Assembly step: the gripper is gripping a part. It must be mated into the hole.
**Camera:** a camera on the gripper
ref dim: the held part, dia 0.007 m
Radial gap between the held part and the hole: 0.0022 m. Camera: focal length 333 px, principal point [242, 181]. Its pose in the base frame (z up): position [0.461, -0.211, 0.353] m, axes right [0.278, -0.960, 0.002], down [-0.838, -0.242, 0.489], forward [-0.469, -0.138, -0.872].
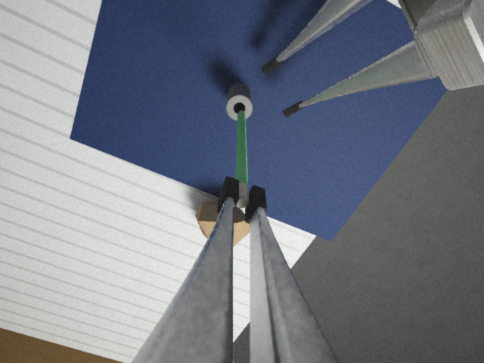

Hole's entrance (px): [239, 108]
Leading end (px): [241, 109]
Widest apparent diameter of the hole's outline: 12 px
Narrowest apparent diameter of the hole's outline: 12 px
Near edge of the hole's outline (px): [239, 102]
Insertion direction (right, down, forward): [0.00, -0.49, 0.87]
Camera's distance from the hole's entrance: 31.8 cm
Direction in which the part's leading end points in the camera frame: [0.00, -0.49, 0.87]
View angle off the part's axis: 17 degrees

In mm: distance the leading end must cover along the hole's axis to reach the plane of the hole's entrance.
Unclear at this size: about 0 to 32 mm. A closer look would settle it.
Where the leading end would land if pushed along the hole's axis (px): [241, 102]

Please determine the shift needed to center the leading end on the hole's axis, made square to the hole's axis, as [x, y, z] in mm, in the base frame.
[-5.7, 0.4, 0.0]

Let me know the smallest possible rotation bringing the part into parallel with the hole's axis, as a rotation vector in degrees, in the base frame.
[0, 0, 0]

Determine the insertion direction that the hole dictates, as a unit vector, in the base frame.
[0.00, 0.00, -1.00]

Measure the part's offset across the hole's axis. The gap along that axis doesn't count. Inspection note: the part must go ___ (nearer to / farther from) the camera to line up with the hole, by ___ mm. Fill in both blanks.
Farther from, 5 mm

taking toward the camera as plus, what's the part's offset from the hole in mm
+5 mm

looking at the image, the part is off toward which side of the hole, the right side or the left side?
the right side

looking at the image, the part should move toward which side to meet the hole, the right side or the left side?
the left side

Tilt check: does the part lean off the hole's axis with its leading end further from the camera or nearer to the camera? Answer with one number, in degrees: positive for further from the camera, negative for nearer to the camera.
0
